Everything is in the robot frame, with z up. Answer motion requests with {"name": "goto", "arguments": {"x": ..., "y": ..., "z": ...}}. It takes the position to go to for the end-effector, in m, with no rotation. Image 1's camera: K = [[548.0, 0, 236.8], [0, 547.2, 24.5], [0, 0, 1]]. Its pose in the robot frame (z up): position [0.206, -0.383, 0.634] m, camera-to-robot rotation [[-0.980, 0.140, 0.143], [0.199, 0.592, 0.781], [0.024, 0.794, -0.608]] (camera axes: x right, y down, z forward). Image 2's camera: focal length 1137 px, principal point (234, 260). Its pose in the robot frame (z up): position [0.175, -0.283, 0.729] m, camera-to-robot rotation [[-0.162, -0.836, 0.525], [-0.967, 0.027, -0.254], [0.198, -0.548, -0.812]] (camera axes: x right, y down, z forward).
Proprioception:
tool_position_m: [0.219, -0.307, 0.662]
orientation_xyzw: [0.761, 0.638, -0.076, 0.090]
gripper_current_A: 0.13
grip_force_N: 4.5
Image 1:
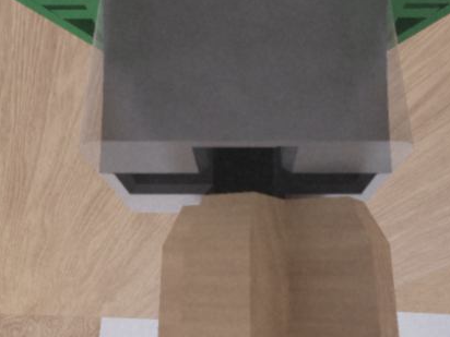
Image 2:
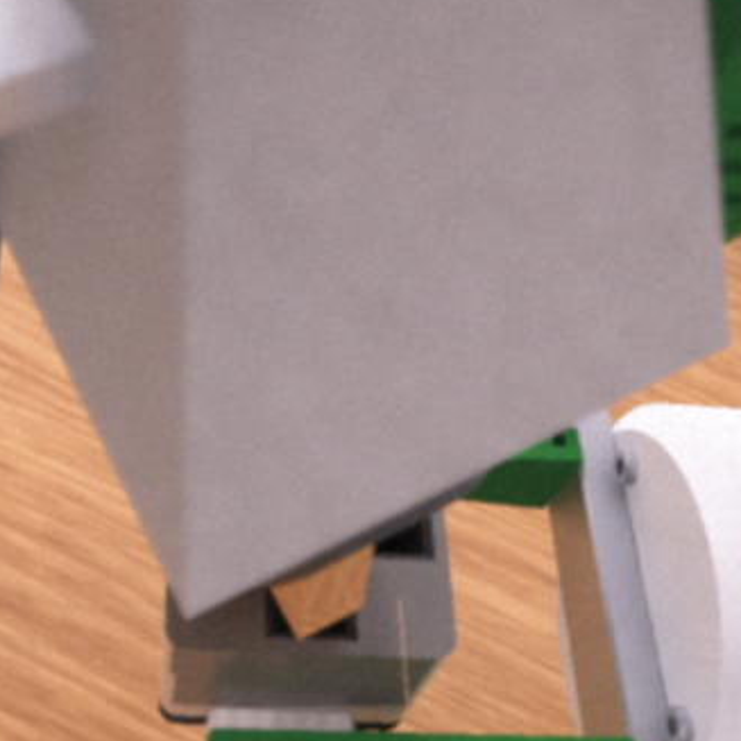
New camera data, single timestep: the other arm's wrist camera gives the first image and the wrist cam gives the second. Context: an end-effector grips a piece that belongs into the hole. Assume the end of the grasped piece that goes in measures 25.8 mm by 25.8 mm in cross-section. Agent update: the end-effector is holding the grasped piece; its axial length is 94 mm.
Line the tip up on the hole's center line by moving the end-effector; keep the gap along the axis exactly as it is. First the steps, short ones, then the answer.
Now at [0.219, -0.307, 0.662]
Move by [0.002, -0.005, 0.000]
x: 0.219 + 0.002 = 0.221
y: -0.307 - 0.005 = -0.312
z: 0.662 + 0.000 = 0.662
Final answer: {"name": "goto", "arguments": {"x": 0.221, "y": -0.312, "z": 0.662}}
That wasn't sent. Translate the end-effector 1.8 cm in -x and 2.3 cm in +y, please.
{"name": "goto", "arguments": {"x": 0.201, "y": -0.284, "z": 0.662}}
